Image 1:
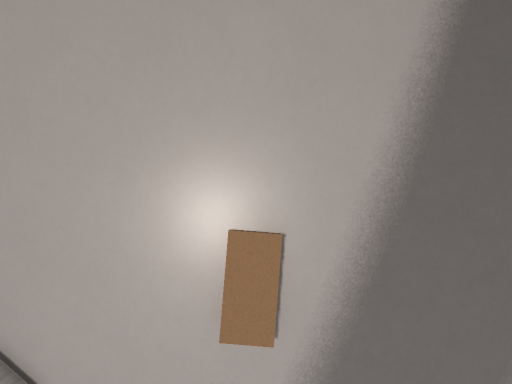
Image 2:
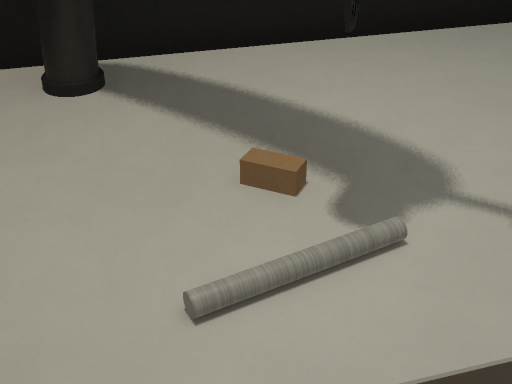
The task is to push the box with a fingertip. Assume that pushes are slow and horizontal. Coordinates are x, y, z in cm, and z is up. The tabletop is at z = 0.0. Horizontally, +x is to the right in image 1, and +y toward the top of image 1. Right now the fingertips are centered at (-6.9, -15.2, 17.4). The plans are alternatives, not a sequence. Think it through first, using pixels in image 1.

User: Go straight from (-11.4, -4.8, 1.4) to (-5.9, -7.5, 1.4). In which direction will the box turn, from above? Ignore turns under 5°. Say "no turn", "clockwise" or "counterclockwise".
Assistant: Center of mass: (251, 285)
Path: (170, 231) to (260, 276)
Looking along the push, its line passes 0.7 cm left of the center of mass.
Pushing on the left turns it clockwise.
Answer: clockwise

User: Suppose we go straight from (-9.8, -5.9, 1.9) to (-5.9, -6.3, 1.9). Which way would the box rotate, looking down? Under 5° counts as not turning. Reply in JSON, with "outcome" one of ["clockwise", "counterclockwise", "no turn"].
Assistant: Center of mass: (251, 285)
Path: (195, 250) to (261, 256)
Looking along the push, its line passes 1.8 cm left of the center of mass.
Pushing on the left turns it clockwise.
Answer: {"outcome": "clockwise"}

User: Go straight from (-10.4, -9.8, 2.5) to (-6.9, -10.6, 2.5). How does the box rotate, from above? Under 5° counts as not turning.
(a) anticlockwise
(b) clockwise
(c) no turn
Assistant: Center of mass: (251, 285)
Path: (183, 318) to (244, 332)
Looking along the push, its line passes 2.6 cm right of the center of mass.
Pushing on the right turns it counterclockwise.
Answer: a

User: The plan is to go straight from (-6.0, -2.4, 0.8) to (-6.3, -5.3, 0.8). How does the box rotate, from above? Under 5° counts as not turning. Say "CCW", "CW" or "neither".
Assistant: Center of mass: (251, 285)
Path: (258, 193) to (254, 238)
Looking along the push, its line passes 0.1 cm right of the center of mass.
That leaves almost no lever to turn it.
Answer: neither

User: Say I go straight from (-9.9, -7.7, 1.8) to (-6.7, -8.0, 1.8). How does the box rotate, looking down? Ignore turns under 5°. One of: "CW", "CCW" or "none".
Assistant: Center of mass: (251, 285)
Path: (193, 281) to (247, 285)
The line of the push goes through the center of mass.
That leaves almost no lever to turn it.
Answer: none

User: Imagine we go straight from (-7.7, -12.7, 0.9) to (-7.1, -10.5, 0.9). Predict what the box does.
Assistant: Center of mass: (251, 285)
Path: (231, 362) to (240, 325)
The line of the push goes through the center of mass.
That leaves almost no lever to turn it.
Answer: It slides along with almost no turn.
